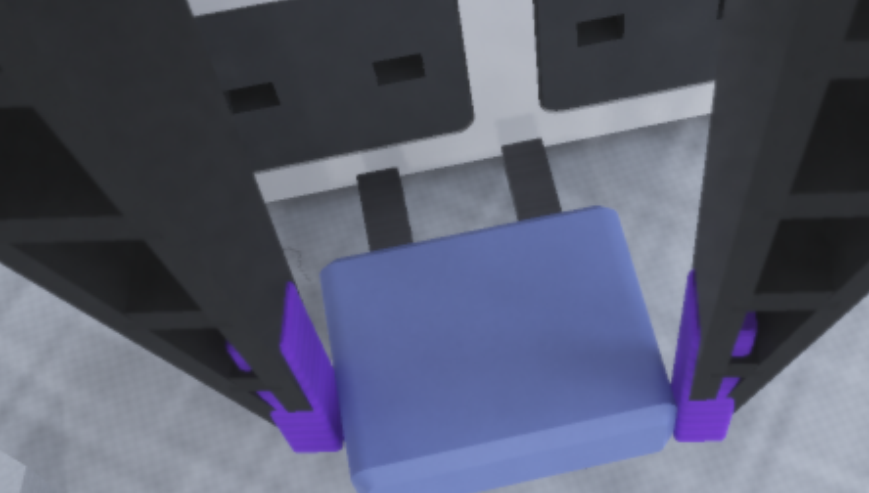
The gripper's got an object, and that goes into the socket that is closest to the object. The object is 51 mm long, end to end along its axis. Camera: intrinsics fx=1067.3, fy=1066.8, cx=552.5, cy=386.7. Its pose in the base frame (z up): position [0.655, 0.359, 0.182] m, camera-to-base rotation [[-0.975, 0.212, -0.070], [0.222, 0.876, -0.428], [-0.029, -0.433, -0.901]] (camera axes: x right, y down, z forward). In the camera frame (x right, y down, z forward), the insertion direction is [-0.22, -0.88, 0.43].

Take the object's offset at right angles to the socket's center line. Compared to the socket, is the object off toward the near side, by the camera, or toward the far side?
Toward the far side, 8 mm.
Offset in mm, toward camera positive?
-8 mm
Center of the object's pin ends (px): (450, 162)
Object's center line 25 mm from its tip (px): (482, 301)
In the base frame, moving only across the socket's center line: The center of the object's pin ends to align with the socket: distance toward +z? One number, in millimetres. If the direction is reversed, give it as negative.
9
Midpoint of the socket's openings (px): (326, 83)
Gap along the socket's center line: 12 mm
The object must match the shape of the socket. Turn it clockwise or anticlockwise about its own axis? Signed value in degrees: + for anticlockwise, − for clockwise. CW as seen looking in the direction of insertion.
0
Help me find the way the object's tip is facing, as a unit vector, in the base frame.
[0.00, -1.00, 0.00]
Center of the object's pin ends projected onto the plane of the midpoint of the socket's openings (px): (436, 103)
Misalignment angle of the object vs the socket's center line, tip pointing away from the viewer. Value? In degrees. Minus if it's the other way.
0
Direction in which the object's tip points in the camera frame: [-0.22, -0.88, 0.43]
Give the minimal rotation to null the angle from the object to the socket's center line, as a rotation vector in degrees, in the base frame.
[0, 0, 0]
